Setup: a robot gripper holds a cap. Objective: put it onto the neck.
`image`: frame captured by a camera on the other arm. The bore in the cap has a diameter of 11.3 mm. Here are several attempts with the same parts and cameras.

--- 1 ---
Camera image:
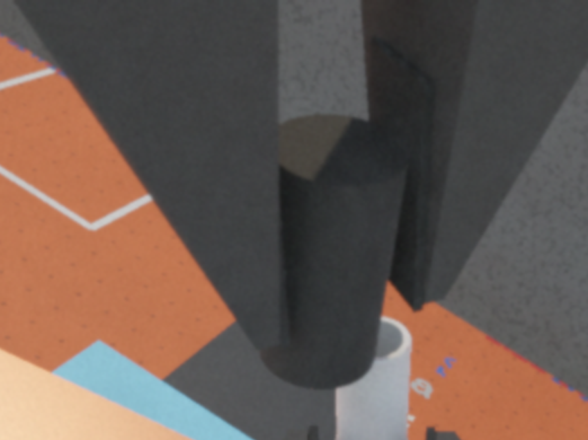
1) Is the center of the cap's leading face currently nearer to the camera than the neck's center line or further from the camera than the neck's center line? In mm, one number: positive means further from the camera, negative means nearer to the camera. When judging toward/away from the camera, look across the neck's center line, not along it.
-4.1
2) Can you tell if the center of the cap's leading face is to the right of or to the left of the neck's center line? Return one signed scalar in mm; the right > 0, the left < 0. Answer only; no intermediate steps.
-7.8
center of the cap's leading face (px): (317, 350)
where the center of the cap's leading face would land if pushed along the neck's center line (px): (317, 357)

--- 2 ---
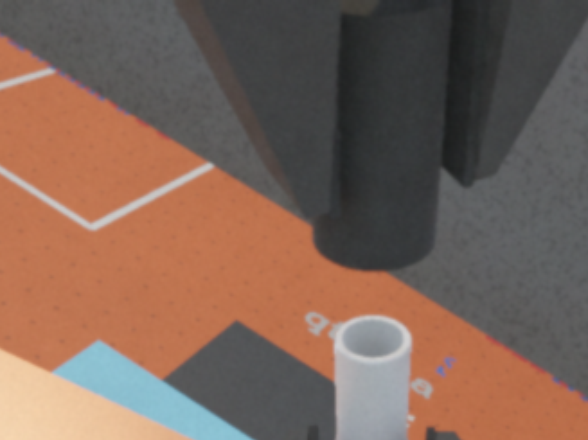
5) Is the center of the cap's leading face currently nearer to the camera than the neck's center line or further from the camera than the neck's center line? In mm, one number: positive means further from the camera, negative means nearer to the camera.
-0.1
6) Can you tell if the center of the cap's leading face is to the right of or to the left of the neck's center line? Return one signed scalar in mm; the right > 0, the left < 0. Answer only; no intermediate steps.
0.1
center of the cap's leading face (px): (374, 238)
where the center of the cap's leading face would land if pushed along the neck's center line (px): (373, 338)

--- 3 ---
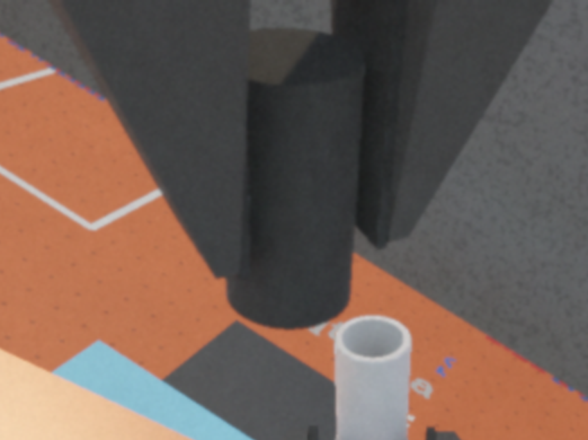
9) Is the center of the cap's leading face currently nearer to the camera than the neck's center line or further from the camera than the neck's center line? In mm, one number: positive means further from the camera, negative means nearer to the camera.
-4.7
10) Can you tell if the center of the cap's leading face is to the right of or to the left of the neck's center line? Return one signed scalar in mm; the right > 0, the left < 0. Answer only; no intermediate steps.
-11.1
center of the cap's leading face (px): (288, 294)
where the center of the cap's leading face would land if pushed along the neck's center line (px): (293, 361)

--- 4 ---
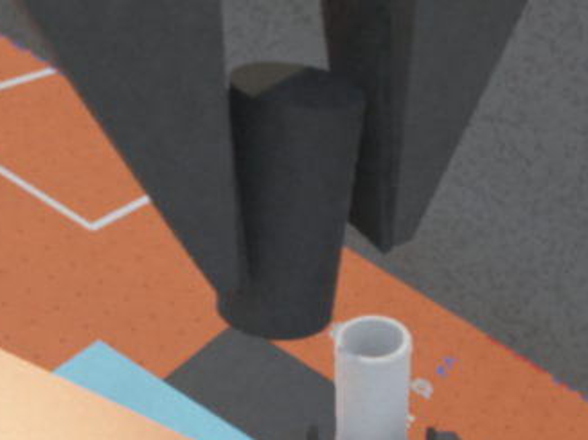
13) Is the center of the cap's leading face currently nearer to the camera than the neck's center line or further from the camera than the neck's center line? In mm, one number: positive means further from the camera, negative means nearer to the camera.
-0.1
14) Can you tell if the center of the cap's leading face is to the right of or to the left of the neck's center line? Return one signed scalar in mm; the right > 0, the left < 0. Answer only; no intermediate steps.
-13.5
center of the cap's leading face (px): (274, 310)
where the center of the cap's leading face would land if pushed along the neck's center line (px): (277, 341)

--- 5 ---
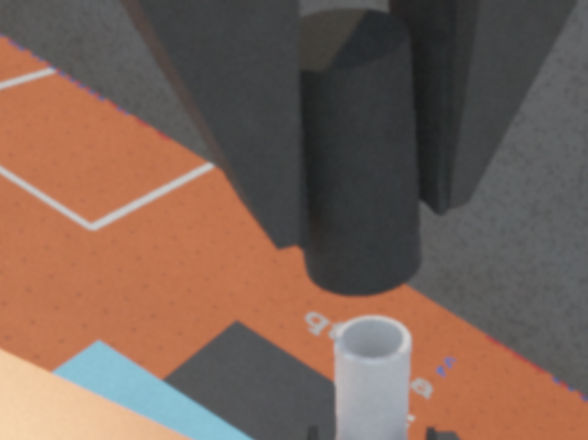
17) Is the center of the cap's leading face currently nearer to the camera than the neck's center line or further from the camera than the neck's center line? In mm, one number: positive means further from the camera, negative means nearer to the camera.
2.9
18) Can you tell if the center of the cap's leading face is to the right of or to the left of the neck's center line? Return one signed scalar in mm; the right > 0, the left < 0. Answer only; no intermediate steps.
-1.3
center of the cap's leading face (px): (363, 261)
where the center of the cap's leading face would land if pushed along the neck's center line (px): (363, 325)

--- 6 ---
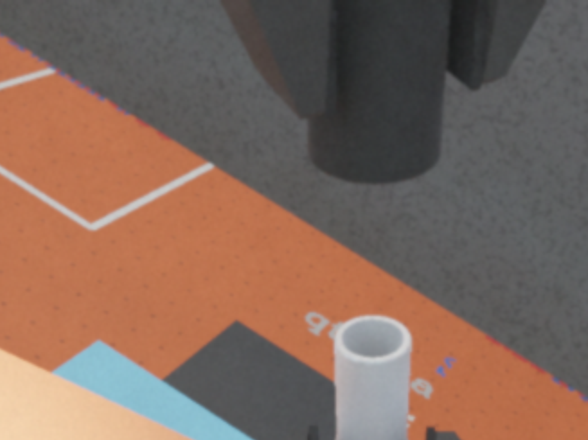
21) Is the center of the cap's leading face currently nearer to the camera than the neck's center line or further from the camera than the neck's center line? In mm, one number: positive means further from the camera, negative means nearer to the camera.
0.0
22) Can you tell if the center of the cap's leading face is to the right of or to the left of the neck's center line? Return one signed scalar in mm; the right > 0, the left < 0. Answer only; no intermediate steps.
0.0
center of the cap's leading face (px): (374, 152)
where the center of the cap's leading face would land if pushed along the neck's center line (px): (372, 338)

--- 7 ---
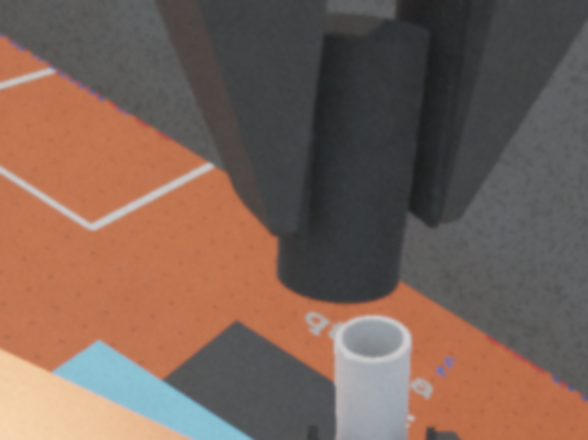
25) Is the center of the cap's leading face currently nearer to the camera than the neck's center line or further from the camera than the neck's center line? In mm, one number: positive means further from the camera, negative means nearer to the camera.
-2.9
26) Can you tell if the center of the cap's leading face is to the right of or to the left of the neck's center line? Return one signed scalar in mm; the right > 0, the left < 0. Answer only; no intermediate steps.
-4.7
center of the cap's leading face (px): (337, 278)
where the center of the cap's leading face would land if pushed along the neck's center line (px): (339, 351)

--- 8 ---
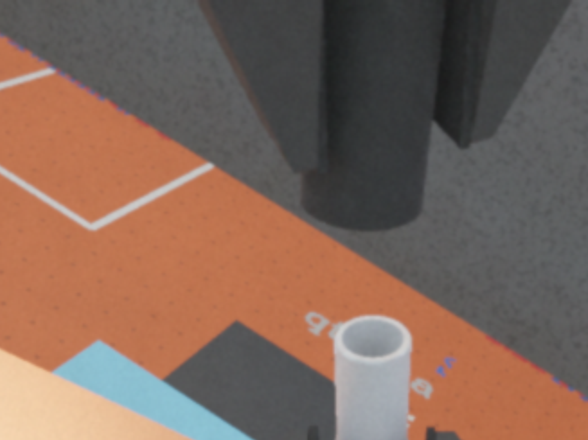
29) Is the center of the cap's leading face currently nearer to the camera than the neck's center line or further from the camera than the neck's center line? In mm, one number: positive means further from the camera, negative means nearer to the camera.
4.0
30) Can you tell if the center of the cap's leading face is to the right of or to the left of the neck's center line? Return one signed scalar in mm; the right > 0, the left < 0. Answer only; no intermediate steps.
-1.6
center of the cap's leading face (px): (361, 203)
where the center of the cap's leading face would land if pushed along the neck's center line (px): (361, 320)
